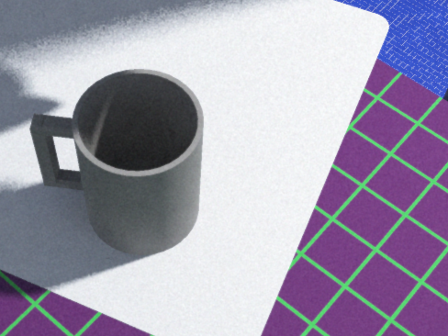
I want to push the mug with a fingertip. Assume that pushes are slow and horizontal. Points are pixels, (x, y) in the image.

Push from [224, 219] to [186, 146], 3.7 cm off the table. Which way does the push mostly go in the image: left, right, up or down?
up

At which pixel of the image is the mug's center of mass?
[131, 170]

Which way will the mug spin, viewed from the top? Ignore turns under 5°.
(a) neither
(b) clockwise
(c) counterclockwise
c
